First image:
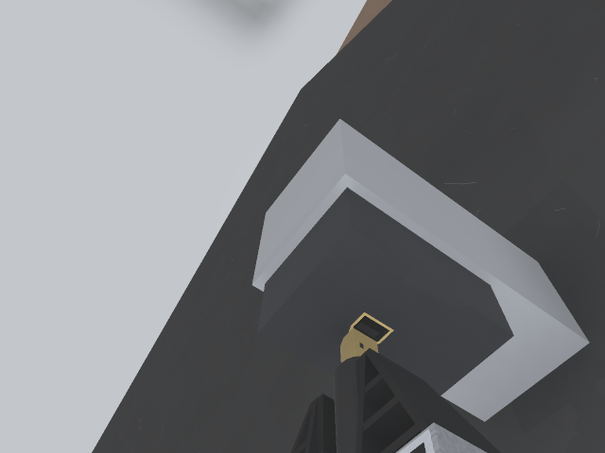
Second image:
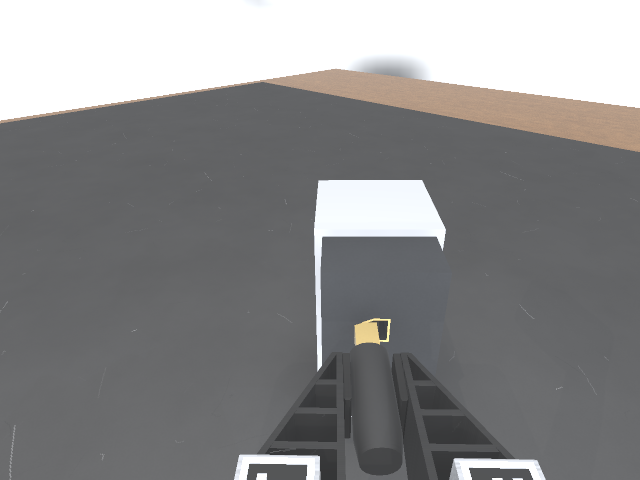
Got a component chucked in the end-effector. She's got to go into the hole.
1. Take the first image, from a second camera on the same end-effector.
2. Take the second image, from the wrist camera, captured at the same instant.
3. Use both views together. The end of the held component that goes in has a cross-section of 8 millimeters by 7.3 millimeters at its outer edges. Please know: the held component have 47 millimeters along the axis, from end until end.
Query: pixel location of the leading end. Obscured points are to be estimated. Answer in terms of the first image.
(356, 342)
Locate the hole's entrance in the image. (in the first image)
(367, 332)
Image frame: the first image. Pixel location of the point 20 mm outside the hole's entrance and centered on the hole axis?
(374, 387)
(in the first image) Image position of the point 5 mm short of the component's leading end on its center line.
(357, 355)
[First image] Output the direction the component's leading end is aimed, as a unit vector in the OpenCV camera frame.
[0.02, -0.48, 0.88]
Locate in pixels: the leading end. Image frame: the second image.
(365, 331)
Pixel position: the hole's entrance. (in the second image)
(375, 330)
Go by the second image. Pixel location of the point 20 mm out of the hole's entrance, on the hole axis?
(381, 375)
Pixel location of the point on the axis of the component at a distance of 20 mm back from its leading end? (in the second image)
(370, 376)
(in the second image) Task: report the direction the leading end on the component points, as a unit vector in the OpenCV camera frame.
[0.01, -0.49, 0.87]
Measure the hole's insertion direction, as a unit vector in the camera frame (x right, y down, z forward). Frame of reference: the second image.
[0.03, -0.49, 0.87]
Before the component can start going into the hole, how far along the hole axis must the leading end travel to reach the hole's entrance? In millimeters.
2 mm
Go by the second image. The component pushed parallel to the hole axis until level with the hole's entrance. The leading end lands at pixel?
(364, 327)
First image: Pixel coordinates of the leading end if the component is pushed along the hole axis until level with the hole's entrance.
(356, 338)
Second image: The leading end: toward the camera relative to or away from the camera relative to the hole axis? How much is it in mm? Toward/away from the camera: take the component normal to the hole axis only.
Toward, 2 mm
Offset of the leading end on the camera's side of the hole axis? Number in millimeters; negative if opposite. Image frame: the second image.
2
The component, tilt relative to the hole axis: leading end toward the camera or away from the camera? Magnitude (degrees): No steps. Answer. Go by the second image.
0°
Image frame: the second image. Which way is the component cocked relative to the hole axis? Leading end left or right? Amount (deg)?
Left, 1°
